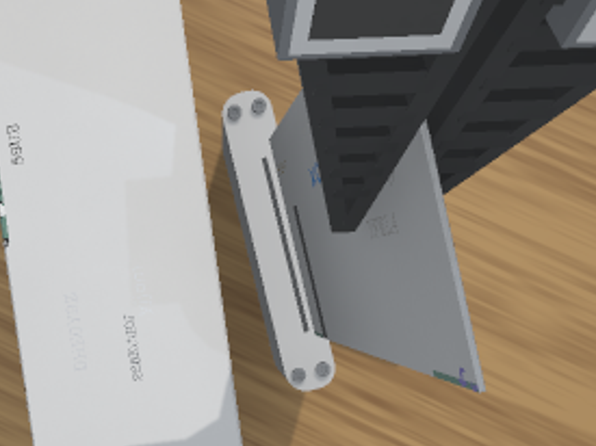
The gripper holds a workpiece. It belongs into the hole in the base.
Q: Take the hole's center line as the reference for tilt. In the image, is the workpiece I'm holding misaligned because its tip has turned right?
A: No
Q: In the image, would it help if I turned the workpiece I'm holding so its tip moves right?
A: Yes
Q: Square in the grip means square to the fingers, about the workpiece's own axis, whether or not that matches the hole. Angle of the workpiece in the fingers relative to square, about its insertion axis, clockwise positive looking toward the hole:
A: -11°
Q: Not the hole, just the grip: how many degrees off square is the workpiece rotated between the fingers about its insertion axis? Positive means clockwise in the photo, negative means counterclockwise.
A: -11°
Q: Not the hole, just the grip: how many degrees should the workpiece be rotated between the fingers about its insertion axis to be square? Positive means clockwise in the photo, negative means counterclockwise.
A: 11°
